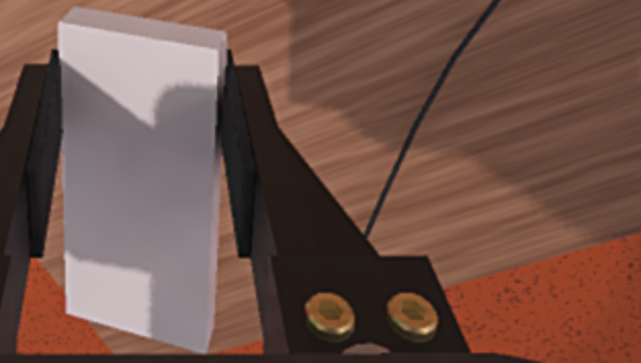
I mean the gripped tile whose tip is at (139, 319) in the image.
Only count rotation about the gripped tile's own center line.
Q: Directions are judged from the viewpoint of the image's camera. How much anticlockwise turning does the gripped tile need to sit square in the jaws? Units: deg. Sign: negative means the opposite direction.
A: 18
